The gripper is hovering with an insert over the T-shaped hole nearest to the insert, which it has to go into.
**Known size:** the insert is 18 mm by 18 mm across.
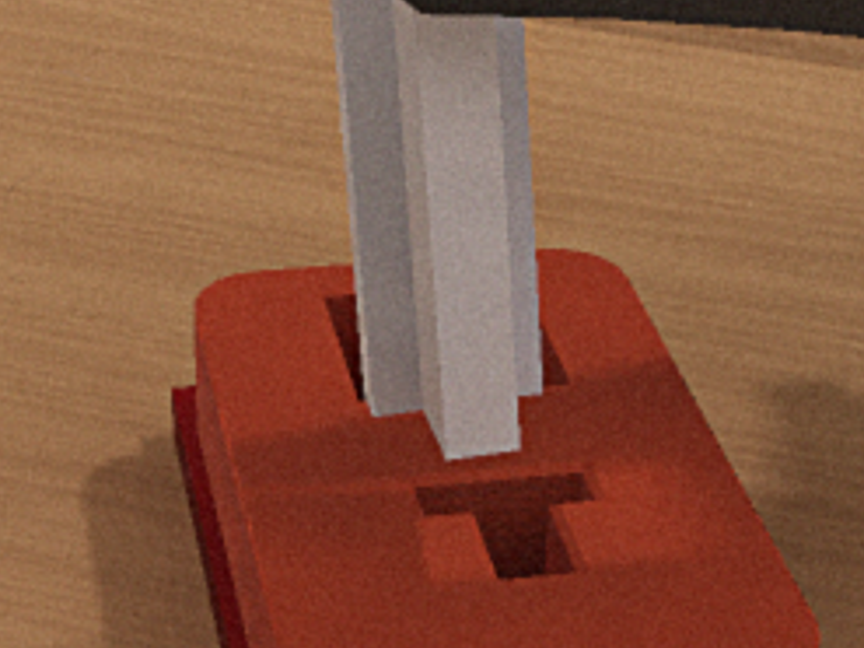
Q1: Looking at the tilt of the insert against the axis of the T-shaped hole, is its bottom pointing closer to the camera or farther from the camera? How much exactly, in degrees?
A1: closer, 7°

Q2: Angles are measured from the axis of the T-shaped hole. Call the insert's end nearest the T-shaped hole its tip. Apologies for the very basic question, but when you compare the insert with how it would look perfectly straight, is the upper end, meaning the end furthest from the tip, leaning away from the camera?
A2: Yes

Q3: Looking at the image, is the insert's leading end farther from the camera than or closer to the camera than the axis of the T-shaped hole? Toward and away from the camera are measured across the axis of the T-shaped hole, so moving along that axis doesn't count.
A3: closer

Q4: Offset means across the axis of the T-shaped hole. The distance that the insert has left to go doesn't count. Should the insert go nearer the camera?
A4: No

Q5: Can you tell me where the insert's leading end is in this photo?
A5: (465, 419)

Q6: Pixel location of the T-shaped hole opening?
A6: (518, 520)

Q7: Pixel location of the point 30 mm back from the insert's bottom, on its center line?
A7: (446, 137)

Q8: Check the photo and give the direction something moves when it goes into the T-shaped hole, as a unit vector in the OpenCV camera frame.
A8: [-0.02, 0.82, 0.57]

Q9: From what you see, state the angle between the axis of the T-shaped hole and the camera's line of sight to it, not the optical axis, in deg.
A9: 56°

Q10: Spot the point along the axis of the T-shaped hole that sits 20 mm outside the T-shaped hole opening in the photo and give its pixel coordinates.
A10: (526, 356)

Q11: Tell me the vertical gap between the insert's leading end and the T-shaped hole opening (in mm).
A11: 13.3 mm

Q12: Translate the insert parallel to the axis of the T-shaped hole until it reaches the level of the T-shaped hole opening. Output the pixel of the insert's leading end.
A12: (461, 526)
